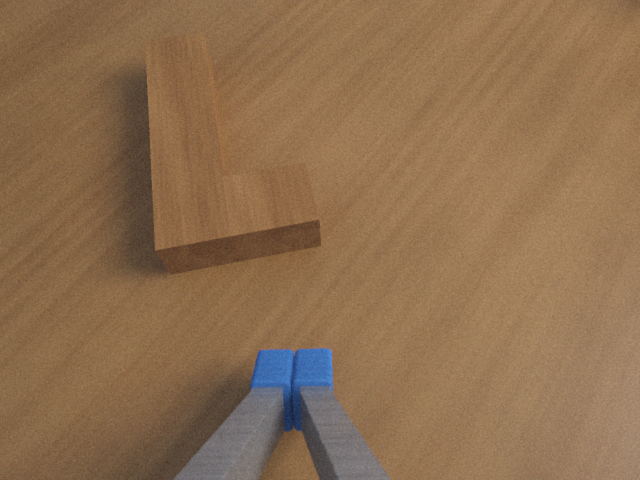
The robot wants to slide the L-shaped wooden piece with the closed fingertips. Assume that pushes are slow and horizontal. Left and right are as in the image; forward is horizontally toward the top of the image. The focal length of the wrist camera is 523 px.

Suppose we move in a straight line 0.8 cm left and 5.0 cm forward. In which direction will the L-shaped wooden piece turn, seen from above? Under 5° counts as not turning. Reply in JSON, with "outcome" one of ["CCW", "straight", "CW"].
{"outcome": "CCW"}

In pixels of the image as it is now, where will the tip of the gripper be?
(271, 208)

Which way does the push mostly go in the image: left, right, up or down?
up

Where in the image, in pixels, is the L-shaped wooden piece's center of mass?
(206, 156)

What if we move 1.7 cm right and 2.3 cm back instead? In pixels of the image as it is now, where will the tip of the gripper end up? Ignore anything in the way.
(368, 468)

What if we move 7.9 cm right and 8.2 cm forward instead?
(544, 120)

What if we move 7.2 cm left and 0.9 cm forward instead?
(25, 340)
